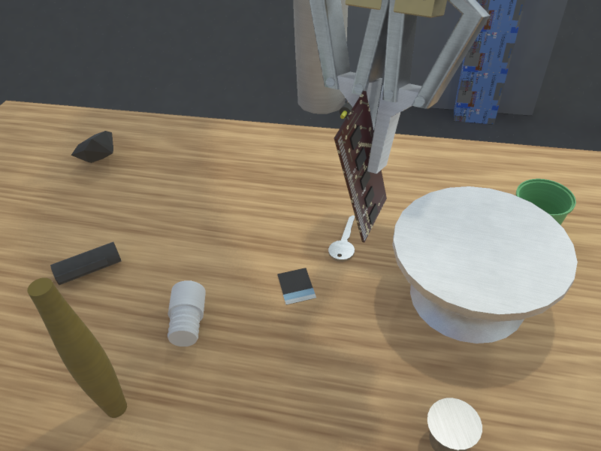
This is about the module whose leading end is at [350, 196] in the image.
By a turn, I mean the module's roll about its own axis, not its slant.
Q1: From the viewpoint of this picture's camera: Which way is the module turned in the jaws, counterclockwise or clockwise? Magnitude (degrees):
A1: 8° counterclockwise
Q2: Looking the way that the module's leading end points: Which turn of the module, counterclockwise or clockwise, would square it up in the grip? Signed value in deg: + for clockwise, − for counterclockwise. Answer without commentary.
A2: -8
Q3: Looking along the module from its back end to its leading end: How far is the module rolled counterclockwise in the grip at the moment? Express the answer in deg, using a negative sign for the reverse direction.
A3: -8
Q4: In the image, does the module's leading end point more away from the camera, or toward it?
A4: toward
